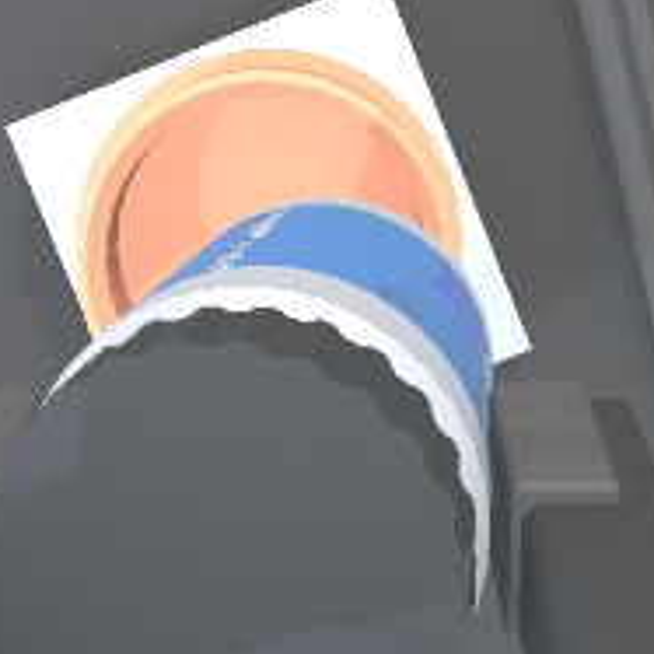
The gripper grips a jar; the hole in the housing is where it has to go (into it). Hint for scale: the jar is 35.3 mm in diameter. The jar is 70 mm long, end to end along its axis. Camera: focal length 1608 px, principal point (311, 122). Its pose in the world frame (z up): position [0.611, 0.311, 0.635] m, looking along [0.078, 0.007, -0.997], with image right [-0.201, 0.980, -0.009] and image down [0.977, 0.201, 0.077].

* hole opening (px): (264, 260)
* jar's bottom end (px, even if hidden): (328, 356)
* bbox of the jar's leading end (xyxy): [186, 213, 473, 498]
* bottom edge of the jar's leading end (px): (328, 498)
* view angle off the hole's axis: 10°
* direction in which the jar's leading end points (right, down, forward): [0.12, -0.08, 0.99]
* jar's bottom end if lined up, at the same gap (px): (261, 273)
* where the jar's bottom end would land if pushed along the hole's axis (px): (328, 338)
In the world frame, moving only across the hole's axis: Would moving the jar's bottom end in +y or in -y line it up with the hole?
-y
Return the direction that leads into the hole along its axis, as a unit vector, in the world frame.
[0.00, 0.00, -1.00]
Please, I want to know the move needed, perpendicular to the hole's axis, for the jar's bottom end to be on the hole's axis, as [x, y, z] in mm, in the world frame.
[-7.4, -8.9, 0.0]
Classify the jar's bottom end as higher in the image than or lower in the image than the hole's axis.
lower
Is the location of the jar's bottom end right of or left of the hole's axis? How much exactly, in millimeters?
right, 7.2 mm
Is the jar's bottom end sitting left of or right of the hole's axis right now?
right
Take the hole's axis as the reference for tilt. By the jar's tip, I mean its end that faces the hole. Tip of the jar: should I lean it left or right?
Left.
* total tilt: 6°
